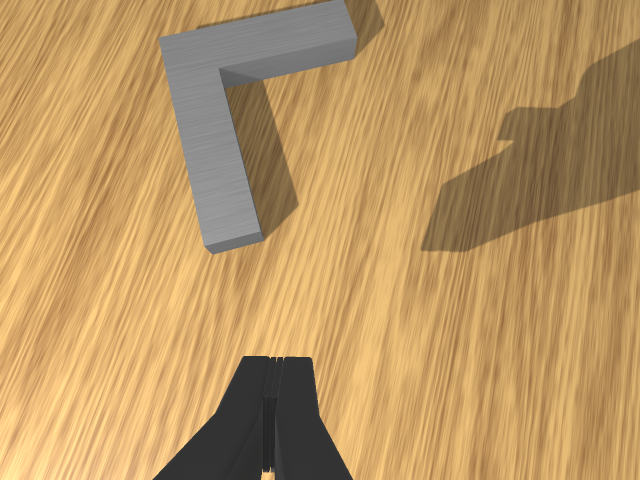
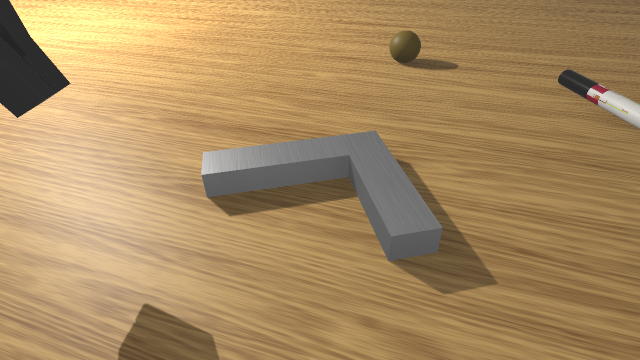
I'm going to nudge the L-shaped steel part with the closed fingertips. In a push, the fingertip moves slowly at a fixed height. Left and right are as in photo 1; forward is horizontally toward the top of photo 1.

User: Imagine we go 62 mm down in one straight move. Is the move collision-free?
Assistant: Yes
